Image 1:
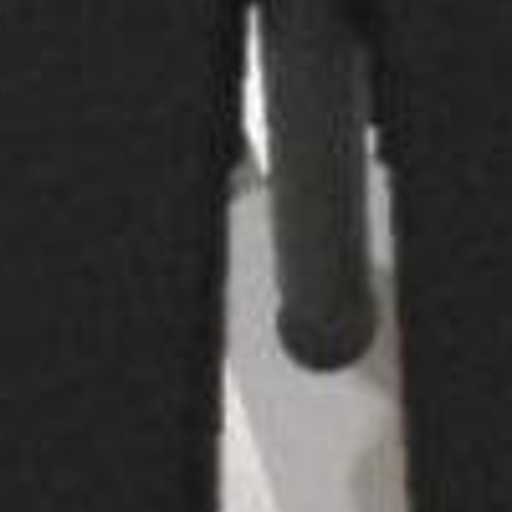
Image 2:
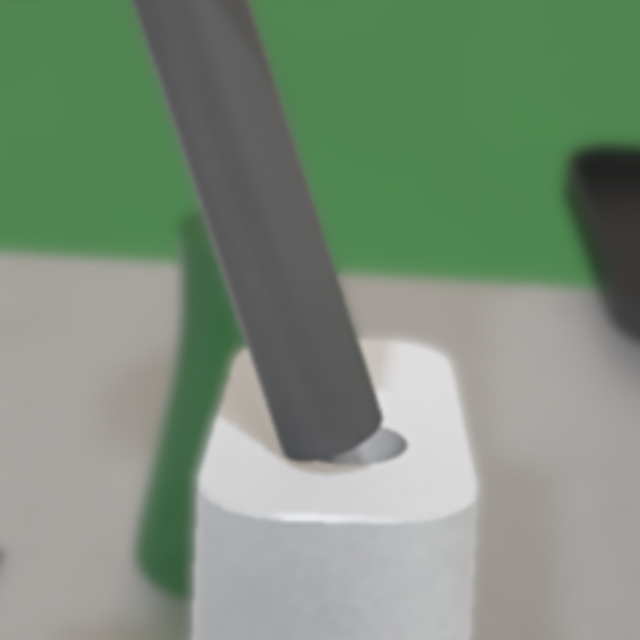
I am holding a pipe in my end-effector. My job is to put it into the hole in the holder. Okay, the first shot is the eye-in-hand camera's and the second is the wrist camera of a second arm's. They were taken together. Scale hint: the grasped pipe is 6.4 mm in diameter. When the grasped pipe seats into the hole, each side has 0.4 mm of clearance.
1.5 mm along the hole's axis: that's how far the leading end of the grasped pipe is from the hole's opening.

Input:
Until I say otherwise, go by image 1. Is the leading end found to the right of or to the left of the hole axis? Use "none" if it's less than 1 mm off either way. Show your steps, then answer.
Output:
Leading end at (322, 275), hole at (327, 319)
Gap along the axis ≈ 1.5 mm
Pushed straight in, it lands at (329, 281)
Its miss has a component of 2.9 px right
Scale that way ≈ 14.32 px/mm
Offset = 2.9 / 14.32 = 0.2 mm
=> none
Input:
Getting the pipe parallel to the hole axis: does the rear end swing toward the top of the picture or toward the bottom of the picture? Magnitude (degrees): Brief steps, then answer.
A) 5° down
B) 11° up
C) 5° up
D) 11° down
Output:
Leading end at (322, 275)
30 mm back along its center line: (310, 42)
If it were straight, that would be at (158, 143)
The difference has a component of 95.3 px toward the top of the picture
At about 16.66 px/mm, that's 95.3 / 16.66 = 5.7 mm
Its rear end leans asin(5.7 / 30) = 11° that way, so its leading end points toward the bottom of the picture
=> D
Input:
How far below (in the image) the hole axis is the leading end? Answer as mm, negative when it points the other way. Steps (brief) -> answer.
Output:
Leading end at (322, 275), hole at (327, 319)
Gap along the axis ≈ 1.5 mm
Pushed straight in, it lands at (329, 281)
Its miss has a component of 38.5 px toward the top of the picture
Scale that way ≈ 14.75 px/mm
Offset = 38.5 / 14.75 = 2.6 mm
=> -2.6
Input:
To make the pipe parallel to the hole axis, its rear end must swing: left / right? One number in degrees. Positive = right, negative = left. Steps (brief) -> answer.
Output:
Leading end at (322, 275)
30 mm back along its center line: (310, 42)
If it were straight, that would be at (158, 143)
The difference has a component of 142.3 px right
At about 16.58 px/mm, that's 142.3 / 16.58 = 8.6 mm
Its rear end leans asin(8.6 / 30) = 17° that way, so its leading end points left
=> -17
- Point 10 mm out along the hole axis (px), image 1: (278, 282)
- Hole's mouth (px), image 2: (349, 442)
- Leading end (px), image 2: (332, 432)
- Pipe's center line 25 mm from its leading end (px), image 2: (203, 37)
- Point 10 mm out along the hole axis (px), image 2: (356, 282)
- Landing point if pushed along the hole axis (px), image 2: (331, 457)
